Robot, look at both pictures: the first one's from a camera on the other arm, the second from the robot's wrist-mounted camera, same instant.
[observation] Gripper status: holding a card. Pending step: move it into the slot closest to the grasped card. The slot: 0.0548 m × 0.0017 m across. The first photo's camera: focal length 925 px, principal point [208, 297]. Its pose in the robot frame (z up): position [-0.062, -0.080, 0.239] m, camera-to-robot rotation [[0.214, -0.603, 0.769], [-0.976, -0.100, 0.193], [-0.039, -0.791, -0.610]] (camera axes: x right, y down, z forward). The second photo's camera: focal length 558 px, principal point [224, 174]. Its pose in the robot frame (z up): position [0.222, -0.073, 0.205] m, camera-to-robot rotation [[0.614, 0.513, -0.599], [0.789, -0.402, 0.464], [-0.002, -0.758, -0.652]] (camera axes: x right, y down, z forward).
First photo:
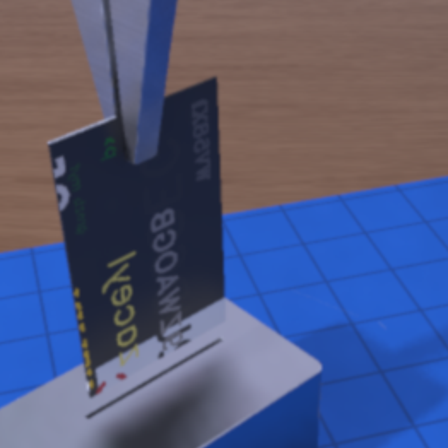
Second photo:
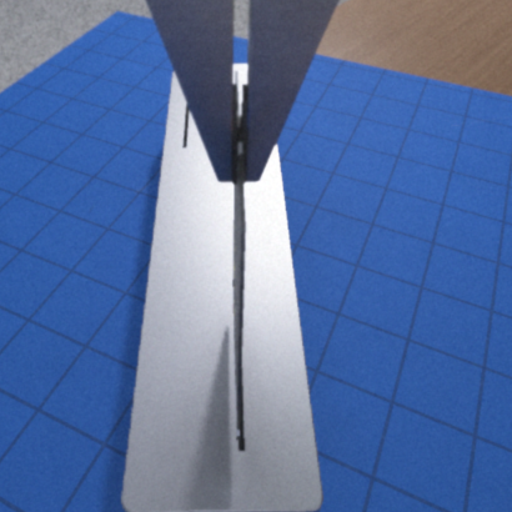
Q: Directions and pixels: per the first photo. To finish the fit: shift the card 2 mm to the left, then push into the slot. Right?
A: Yes. It's already straight, so go ahead.
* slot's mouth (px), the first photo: [157, 376]
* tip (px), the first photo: [160, 357]
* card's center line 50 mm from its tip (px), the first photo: [148, 224]
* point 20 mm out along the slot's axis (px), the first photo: [152, 328]
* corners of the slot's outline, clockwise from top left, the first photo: [86, 414], [218, 338], [222, 340], [89, 417]
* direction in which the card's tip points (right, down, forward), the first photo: [0.04, 0.79, 0.61]
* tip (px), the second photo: [235, 353]
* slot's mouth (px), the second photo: [239, 364]
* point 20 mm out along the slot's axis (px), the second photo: [240, 329]
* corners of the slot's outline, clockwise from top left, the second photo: [234, 297], [239, 297], [244, 448], [238, 448]
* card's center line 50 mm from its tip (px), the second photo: [237, 247]
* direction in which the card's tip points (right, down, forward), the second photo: [0.00, 0.76, 0.65]
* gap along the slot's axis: 8 mm
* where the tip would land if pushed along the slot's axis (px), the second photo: [235, 367]
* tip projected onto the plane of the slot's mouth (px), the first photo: [162, 376]
